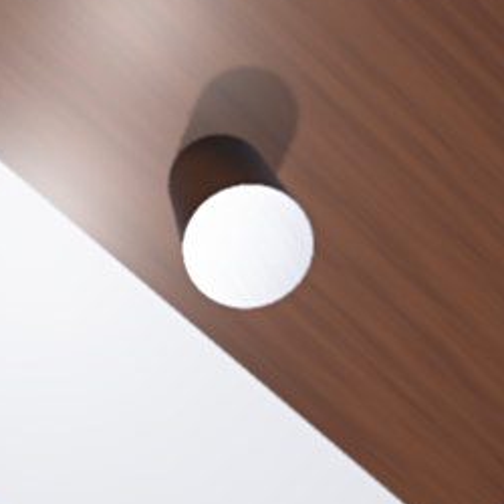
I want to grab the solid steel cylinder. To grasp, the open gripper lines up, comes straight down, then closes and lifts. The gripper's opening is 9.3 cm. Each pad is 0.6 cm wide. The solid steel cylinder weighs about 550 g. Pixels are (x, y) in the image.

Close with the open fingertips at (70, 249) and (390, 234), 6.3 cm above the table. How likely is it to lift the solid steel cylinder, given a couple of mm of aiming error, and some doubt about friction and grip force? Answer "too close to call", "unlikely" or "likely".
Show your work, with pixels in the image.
Way in: clear.
The fingers overlap it by 0.5 cm from their tips.
Width at the pads: 3.6 cm
Once gripped, the pads press on it head-on.
Weight: about 550 g
Center of mass: (231, 211), 0.1 cm horizontally from the middle of where it's gripped
The pads can hold that.
Answer: likely
